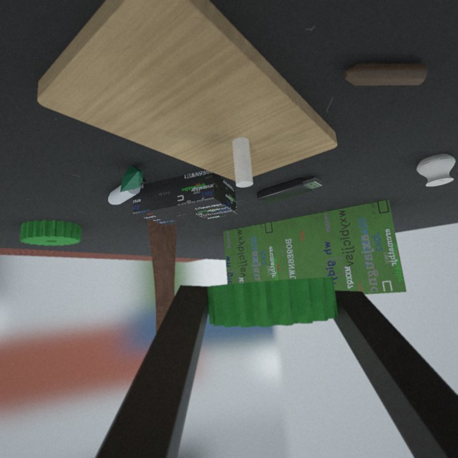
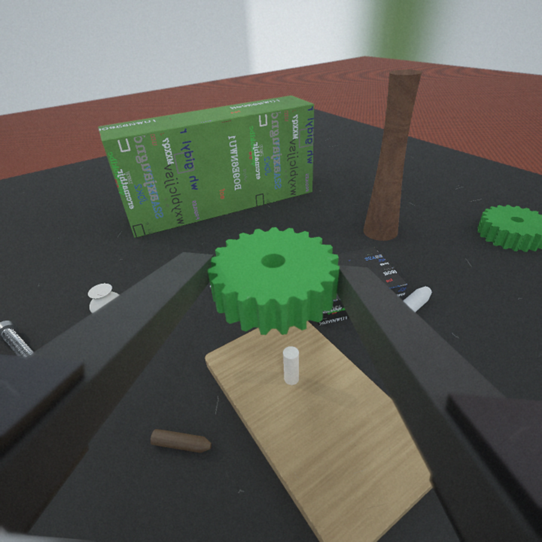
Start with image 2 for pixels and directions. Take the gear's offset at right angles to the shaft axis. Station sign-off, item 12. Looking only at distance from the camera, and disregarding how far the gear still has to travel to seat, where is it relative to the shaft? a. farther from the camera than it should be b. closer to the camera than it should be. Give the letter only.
b

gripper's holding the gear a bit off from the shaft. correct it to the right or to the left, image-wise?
to the right
